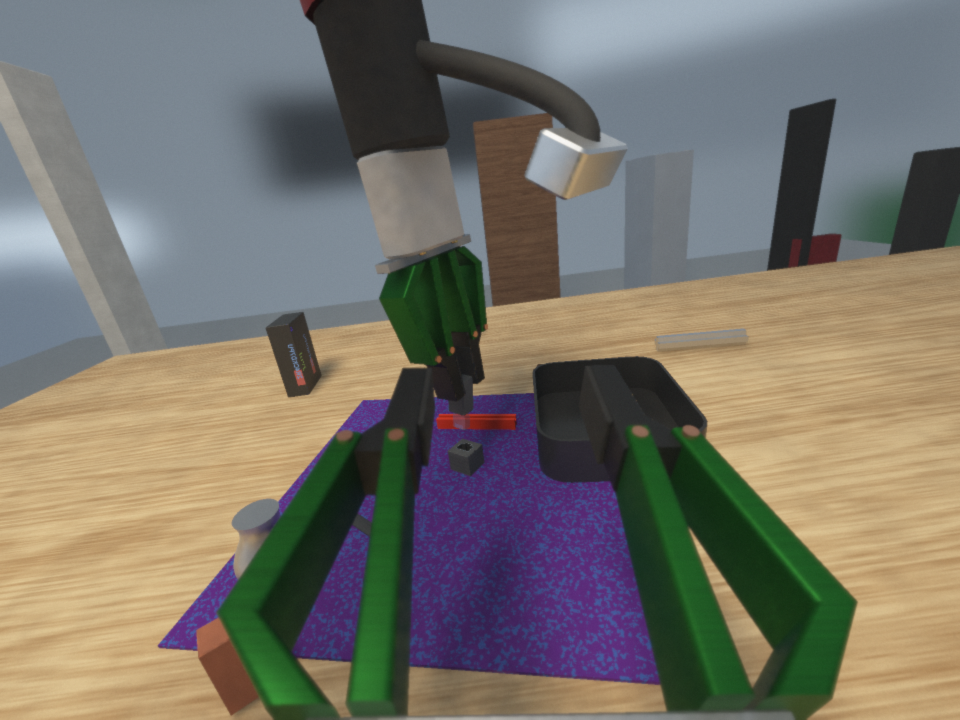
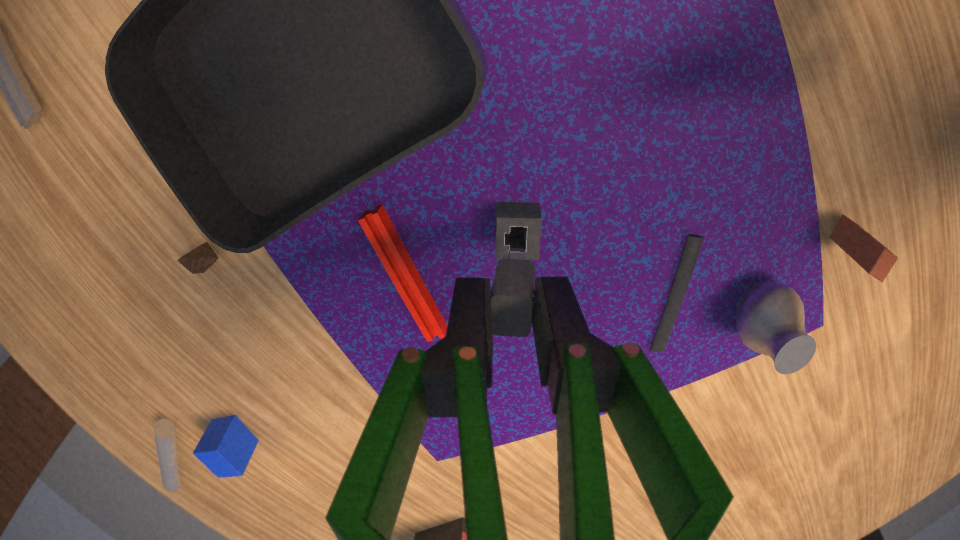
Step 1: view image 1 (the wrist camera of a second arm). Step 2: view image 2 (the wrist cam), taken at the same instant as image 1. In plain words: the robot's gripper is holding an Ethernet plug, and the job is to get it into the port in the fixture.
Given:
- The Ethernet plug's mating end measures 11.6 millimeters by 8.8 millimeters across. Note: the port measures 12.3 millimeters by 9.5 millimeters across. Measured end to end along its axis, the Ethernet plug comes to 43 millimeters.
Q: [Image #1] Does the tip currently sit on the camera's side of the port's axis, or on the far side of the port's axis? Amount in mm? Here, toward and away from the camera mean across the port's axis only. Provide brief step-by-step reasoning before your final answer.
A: Image #1: tip at (461, 426), port at (464, 447)
Image #2: tip at (517, 261), port at (518, 239)
Let g be the gap along the axis, d the offset away from image #1's camera, and s the offset to the right in image #1
s ≈ 0.1 mm
In image #1 it looks 16.3 mm out along the axis: 0.84 g + 0.55 d = 16.3
In image #2 it looks -0.7 mm across the axis (right is positive): -0.8 d - 0.6 s = -0.7
Solving: g = 18.9 mm, d = 0.8 mm
Final answer: 0.8 mm to the far side
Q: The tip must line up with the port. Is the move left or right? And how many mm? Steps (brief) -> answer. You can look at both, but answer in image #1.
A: Tip at (461, 426), port at (464, 447)
Gap along the axis ≈ 18.9 mm
Pushed straight in, it lands at (464, 446)
Its miss has a component of 0.1 px right
Scale that way ≈ 1.22 px/mm
Offset = 0.1 / 1.22 = 0.1 mm
Final answer: 0.1 mm left
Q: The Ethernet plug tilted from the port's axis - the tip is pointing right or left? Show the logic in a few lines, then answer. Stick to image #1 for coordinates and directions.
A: Tip at (461, 426)
20 mm back along its center line: (460, 404)
If it were straight, that would be at (458, 404)
The difference has a component of 2.5 px right
At about 1.28 px/mm, that's 2.5 / 1.28 = 2.0 mm
Its rear end leans asin(2.0 / 20) = 6° that way, so its tip points left
Final answer: Left
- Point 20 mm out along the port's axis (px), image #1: (461, 426)
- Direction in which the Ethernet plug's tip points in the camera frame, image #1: [0.02, 0.94, 0.35]
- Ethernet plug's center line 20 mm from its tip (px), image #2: (514, 284)
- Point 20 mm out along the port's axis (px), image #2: (519, 261)
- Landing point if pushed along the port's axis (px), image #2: (516, 240)
